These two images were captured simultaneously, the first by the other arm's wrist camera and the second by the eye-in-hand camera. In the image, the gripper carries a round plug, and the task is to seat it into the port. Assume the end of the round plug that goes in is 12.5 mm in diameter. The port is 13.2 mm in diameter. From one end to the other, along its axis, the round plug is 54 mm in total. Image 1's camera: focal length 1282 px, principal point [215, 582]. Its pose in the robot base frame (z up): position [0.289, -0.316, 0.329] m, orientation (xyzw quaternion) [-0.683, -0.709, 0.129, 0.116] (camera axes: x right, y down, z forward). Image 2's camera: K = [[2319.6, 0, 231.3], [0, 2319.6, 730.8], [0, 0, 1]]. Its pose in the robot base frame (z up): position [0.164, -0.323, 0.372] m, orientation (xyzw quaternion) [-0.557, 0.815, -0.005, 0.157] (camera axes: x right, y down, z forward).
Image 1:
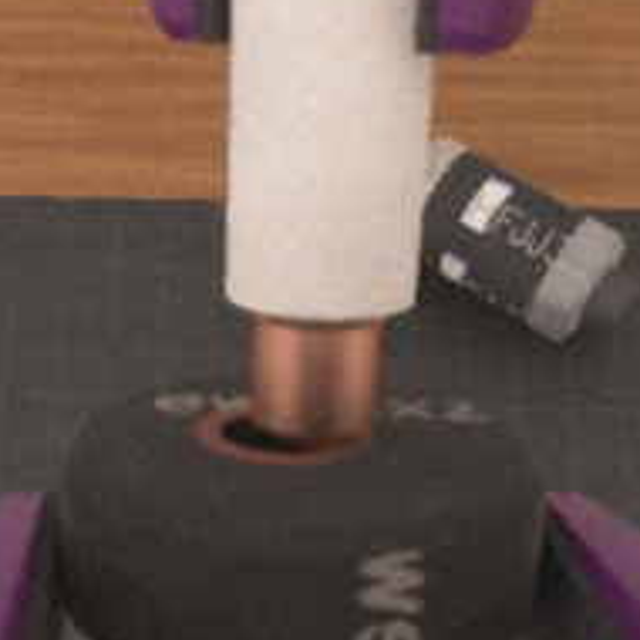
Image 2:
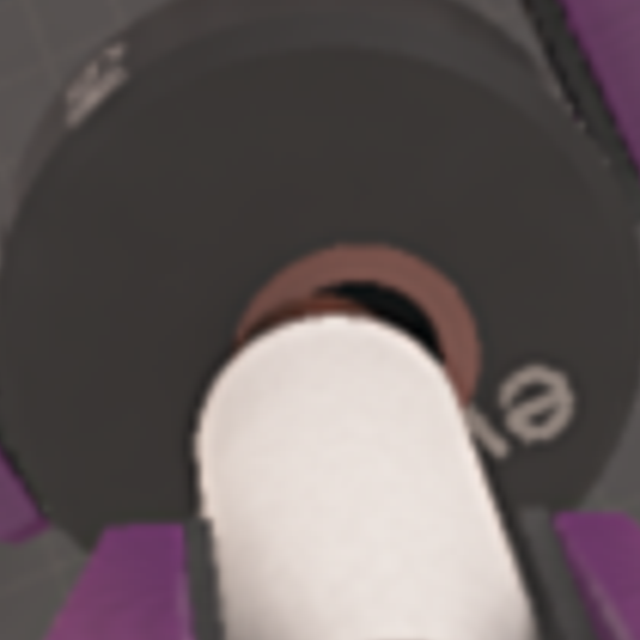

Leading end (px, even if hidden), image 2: [313, 367]
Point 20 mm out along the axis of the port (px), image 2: [384, 475]
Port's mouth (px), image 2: [355, 365]
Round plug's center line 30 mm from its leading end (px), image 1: [329, 119]
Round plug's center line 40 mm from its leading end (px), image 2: [369, 618]
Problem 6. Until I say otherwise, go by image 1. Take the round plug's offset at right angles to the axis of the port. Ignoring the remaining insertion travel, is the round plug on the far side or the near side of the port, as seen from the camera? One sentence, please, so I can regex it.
It is on the near side.
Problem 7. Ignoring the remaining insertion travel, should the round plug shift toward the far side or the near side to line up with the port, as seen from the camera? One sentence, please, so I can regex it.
It should shift toward the far side.
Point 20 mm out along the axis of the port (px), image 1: [292, 232]
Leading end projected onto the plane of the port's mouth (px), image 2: [313, 366]
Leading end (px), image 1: [312, 434]
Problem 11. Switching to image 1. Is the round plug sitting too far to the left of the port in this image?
No
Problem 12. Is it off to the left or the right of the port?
right
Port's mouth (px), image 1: [283, 432]
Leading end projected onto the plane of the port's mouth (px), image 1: [312, 437]
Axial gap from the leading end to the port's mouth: 0.3 mm
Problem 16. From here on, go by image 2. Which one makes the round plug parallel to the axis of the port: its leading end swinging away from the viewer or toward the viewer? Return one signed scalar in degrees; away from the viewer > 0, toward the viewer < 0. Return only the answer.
0
